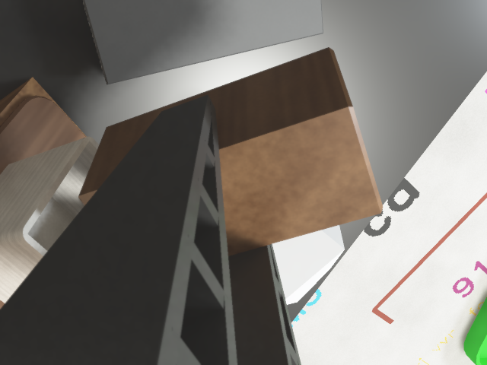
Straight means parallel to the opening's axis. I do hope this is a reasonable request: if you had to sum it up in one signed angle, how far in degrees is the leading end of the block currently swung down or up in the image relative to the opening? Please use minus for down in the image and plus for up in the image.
-4°

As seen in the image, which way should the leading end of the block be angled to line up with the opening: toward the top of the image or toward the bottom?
top

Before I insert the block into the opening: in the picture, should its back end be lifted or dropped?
Dropped

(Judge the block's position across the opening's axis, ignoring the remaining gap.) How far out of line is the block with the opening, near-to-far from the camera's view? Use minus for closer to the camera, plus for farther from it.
+2.2 mm

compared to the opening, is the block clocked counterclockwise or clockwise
clockwise

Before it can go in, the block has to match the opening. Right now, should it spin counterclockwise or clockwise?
counterclockwise

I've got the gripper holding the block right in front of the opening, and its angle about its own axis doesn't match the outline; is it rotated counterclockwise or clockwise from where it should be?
It's rotated 3° clockwise from where it should be.

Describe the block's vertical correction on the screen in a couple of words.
Move it down

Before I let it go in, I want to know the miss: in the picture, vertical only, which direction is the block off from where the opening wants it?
Up

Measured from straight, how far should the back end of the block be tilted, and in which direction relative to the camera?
18°, toward the camera

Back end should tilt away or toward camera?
toward
